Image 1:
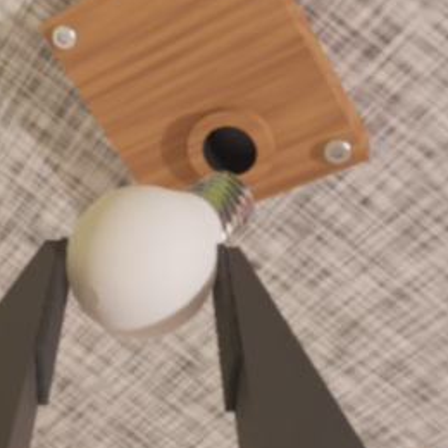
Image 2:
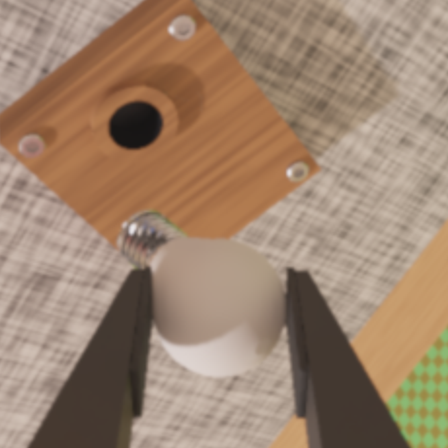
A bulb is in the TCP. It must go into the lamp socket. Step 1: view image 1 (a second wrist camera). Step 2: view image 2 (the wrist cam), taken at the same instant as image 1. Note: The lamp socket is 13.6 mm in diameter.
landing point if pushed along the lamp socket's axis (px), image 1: (254, 130)
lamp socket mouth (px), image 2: (135, 125)
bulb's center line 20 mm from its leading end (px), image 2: (198, 286)
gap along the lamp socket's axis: 33.2 mm
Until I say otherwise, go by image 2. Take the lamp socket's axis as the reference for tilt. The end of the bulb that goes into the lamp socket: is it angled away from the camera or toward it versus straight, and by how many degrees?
Toward the camera, 6°
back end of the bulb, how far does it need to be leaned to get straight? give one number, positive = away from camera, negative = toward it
-6°
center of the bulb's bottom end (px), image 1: (229, 199)
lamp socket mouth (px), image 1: (229, 151)
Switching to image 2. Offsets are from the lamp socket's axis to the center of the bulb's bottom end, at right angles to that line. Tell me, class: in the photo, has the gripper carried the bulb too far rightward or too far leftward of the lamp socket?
It has carried it too far leftward.
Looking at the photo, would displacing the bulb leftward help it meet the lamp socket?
No
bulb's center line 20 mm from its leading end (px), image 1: (165, 243)
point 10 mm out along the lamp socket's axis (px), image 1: (221, 170)
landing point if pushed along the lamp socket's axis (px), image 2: (115, 152)
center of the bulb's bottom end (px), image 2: (140, 233)
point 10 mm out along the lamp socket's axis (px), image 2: (143, 146)
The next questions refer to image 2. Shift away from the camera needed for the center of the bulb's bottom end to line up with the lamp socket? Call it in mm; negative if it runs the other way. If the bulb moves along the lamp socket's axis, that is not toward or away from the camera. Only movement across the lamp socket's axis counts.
-5.3
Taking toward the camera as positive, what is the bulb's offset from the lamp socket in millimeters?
-5.3 mm
